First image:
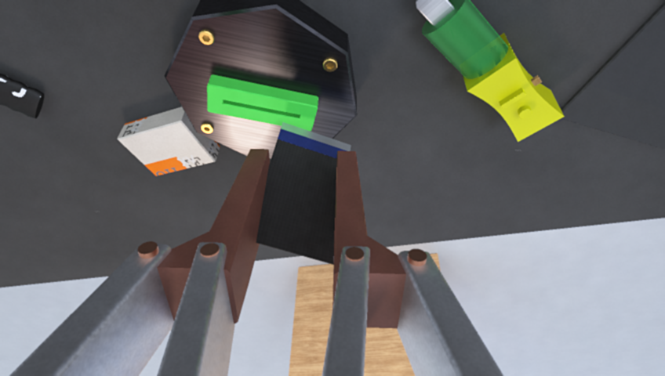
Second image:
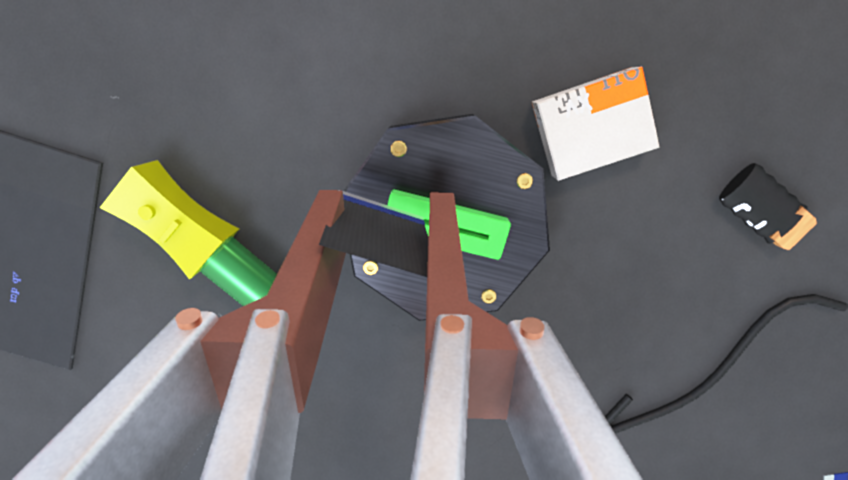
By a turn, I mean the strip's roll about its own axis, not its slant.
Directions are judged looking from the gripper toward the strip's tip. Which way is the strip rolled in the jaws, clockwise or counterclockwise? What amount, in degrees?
Clockwise, 18.3°

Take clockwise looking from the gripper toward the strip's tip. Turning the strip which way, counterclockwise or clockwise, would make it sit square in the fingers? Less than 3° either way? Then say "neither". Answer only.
Counterclockwise
